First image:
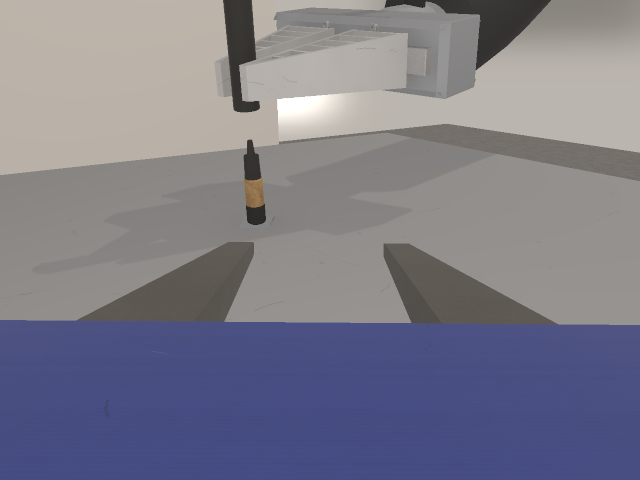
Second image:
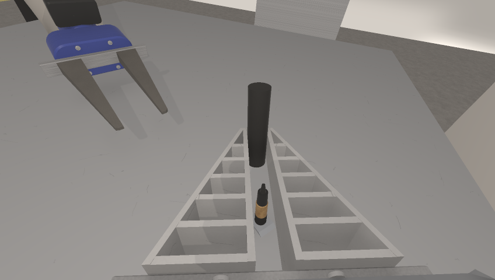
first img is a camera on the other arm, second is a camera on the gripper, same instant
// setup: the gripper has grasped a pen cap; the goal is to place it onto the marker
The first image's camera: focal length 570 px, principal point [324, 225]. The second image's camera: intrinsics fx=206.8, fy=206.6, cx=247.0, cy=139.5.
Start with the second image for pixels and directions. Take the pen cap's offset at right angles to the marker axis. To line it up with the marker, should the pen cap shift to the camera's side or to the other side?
the camera's side

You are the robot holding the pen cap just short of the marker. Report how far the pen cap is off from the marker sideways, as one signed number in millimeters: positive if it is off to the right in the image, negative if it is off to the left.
-7 mm
